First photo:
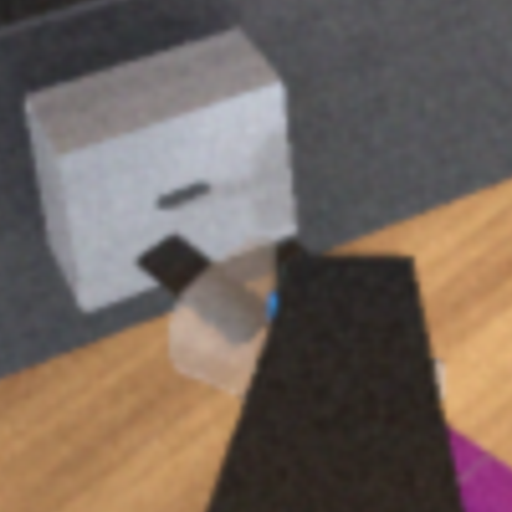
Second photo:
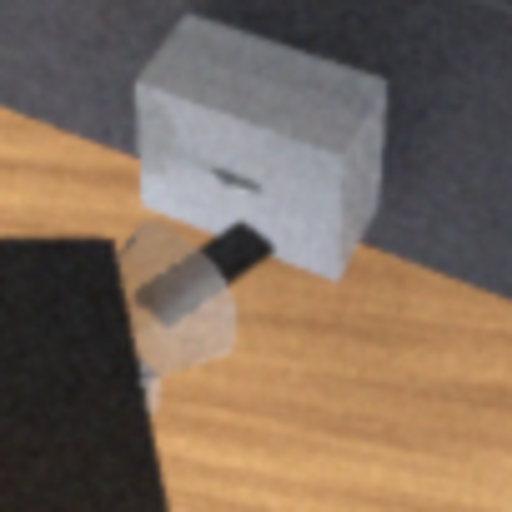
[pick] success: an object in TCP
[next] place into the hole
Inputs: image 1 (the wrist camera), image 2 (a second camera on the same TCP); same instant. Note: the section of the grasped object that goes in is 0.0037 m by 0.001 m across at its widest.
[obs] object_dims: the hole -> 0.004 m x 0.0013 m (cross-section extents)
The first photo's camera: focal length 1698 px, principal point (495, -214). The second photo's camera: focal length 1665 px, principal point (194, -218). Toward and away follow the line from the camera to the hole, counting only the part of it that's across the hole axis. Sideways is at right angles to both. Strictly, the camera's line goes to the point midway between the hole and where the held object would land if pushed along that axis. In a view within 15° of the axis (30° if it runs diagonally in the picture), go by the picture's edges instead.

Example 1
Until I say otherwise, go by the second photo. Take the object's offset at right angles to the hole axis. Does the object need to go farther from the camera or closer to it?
Farther from the camera, by 1 mm.
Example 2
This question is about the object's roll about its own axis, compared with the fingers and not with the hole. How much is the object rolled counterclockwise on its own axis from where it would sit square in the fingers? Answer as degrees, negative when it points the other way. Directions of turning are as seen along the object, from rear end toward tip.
0
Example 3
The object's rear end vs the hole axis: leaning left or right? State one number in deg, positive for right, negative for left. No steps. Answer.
-20
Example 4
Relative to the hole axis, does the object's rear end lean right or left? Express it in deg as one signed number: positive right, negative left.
-20
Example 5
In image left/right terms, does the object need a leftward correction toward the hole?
Yes
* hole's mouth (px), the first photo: (183, 196)
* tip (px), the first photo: (156, 249)
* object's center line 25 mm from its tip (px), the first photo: (426, 460)
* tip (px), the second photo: (257, 236)
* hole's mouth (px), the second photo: (237, 182)
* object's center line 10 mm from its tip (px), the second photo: (152, 309)
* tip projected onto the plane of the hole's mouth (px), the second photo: (280, 197)
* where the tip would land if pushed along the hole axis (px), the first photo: (137, 216)
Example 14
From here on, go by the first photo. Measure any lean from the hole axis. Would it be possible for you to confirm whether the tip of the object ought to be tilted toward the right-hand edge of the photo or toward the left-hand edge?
It ought to be tilted toward the right-hand edge.
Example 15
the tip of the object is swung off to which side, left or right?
left
